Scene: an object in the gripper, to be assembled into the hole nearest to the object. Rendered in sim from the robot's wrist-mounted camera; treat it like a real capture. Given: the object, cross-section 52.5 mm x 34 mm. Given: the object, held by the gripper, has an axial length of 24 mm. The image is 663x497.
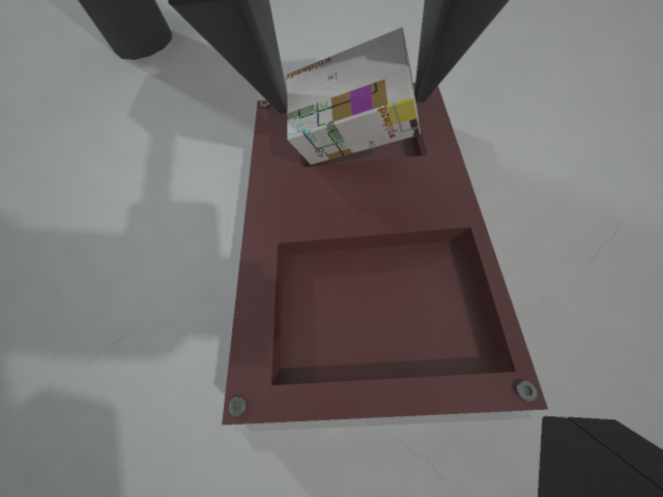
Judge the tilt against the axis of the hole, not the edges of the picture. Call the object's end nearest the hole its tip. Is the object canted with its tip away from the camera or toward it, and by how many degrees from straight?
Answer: Tip away from the camera, 14°
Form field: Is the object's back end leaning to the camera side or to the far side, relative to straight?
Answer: The back end leans 14° to the camera side.
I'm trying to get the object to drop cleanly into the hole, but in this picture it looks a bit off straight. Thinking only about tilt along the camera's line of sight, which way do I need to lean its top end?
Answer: Away from the camera
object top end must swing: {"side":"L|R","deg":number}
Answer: {"side":"R","deg":17}
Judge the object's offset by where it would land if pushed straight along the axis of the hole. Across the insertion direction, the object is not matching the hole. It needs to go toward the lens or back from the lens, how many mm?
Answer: Back from the lens, 7.7 mm.
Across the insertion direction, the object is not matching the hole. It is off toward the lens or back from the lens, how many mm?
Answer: Toward the lens, 7.7 mm.
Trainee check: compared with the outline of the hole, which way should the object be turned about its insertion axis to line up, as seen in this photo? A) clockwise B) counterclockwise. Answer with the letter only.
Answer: B
